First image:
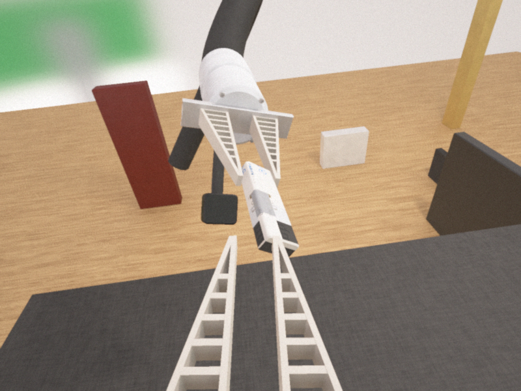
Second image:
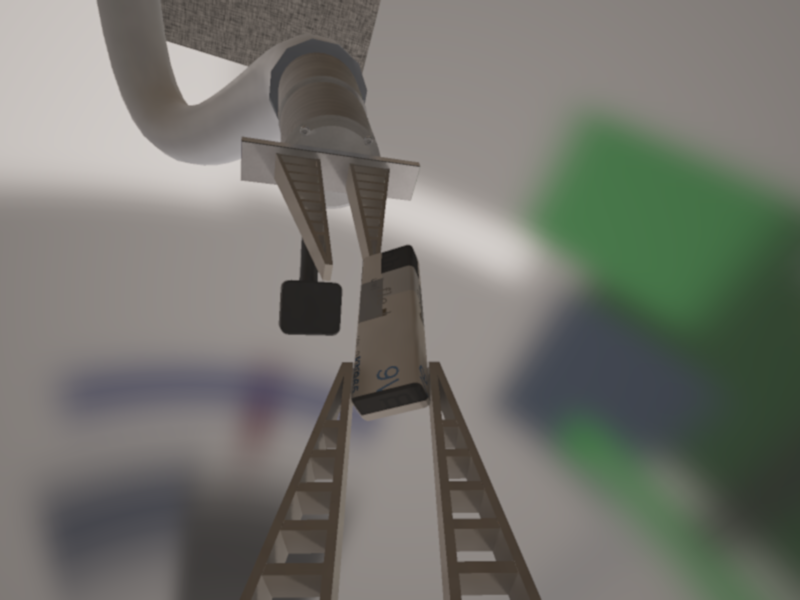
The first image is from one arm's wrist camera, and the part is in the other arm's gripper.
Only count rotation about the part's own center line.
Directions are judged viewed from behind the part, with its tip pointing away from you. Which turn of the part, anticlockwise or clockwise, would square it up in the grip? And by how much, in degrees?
clockwise, 21 degrees
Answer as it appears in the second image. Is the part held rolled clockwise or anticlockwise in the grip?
anticlockwise
